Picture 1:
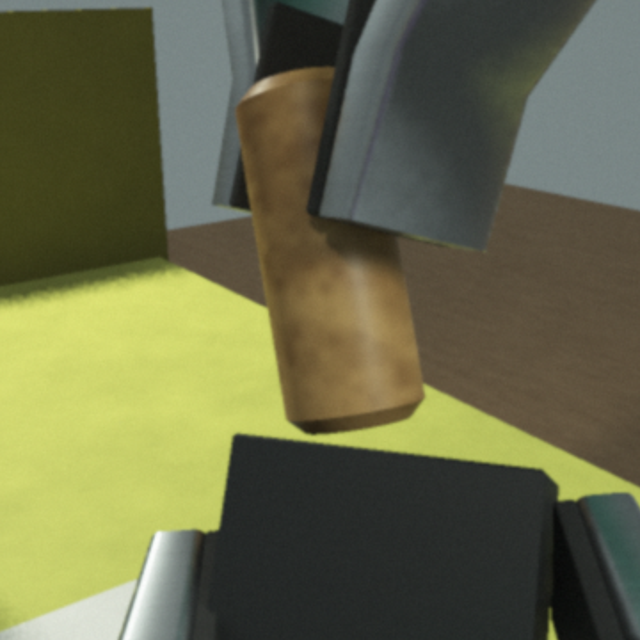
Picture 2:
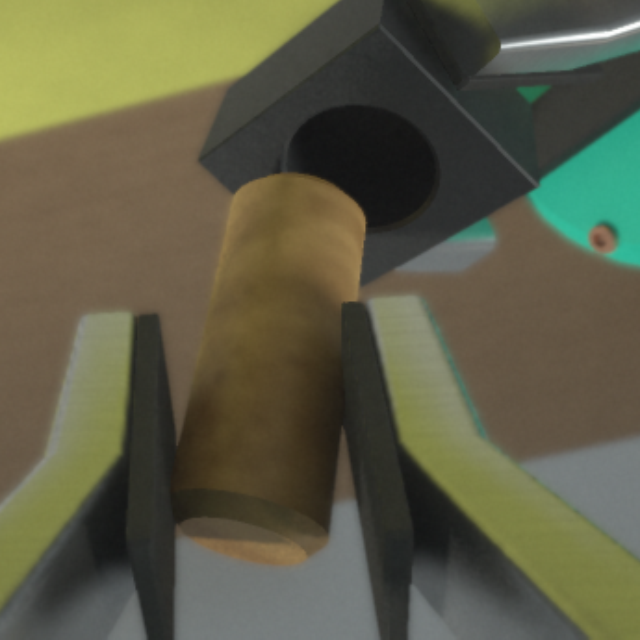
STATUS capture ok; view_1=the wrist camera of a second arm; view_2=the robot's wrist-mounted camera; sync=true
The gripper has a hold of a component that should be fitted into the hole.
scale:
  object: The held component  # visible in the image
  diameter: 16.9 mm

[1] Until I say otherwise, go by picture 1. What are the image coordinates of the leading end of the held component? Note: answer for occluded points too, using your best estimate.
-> (358, 424)
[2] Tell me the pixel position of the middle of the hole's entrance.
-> (412, 460)
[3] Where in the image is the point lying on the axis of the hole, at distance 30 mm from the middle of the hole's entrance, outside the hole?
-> (438, 209)
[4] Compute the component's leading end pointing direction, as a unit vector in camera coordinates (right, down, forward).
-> [0.16, 0.98, -0.06]
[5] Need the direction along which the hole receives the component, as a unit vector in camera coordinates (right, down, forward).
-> [-0.13, 0.97, -0.21]
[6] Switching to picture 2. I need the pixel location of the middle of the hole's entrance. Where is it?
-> (358, 171)
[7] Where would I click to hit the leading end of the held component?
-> (299, 203)
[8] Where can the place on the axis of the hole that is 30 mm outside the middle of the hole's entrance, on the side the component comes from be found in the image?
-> (331, 336)
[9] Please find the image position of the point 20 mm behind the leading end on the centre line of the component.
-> (275, 346)
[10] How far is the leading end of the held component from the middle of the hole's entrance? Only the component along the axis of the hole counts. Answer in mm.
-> 4 mm
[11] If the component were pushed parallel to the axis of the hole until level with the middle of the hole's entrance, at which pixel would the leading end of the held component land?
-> (303, 187)
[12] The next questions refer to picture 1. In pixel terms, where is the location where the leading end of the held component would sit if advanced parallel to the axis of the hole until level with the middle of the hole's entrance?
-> (354, 454)
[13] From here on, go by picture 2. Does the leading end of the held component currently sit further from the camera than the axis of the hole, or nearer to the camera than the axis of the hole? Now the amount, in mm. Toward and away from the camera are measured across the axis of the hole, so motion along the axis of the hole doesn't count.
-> 4 mm further
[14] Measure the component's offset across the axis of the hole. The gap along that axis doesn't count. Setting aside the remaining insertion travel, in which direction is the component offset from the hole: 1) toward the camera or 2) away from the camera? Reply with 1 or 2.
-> 2
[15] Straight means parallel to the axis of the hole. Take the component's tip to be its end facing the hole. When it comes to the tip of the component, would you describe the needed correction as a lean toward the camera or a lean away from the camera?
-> Away
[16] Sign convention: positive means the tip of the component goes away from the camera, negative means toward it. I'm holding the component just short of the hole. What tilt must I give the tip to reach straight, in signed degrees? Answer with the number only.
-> 19
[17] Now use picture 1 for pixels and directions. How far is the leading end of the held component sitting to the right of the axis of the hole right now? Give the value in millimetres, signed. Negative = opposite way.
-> -7
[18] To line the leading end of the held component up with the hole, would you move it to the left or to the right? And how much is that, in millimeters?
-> 7 mm right
